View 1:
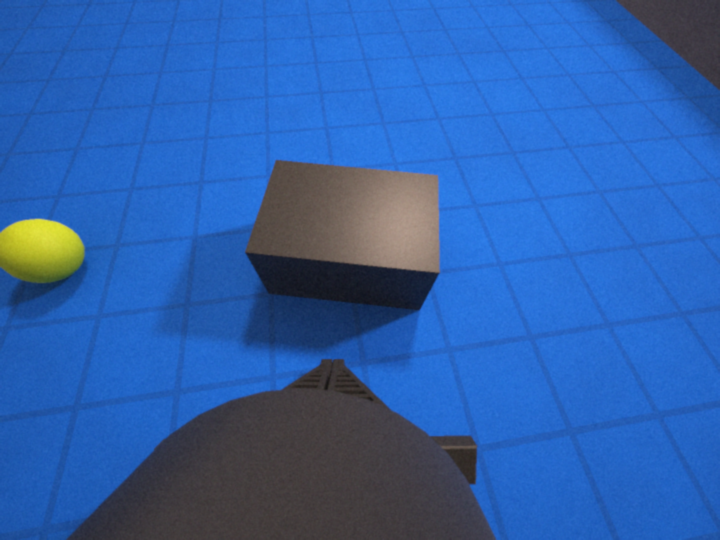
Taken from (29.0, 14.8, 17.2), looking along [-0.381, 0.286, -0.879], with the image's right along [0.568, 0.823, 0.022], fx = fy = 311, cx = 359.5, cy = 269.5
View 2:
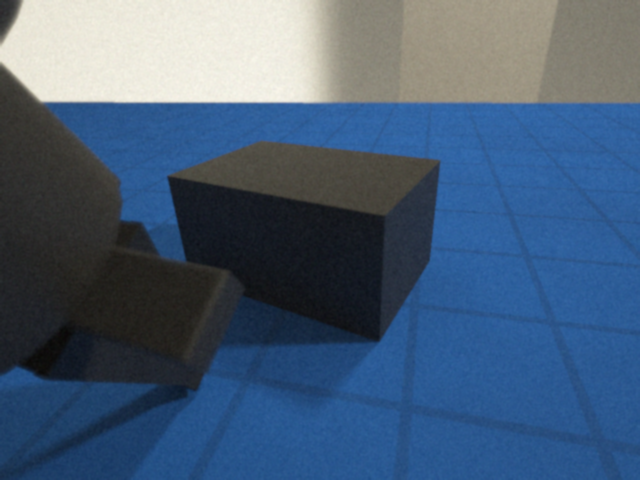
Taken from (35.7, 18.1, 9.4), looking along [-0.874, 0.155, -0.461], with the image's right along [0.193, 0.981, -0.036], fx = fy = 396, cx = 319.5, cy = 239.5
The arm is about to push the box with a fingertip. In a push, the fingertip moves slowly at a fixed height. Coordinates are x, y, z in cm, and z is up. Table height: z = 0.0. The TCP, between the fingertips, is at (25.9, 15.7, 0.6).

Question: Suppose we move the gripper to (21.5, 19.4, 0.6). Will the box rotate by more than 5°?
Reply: No.

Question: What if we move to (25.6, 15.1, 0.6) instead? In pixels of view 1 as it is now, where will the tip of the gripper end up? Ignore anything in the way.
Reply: (320, 372)

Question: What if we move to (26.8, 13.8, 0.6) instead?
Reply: (308, 409)

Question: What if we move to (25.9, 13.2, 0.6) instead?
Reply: (290, 401)
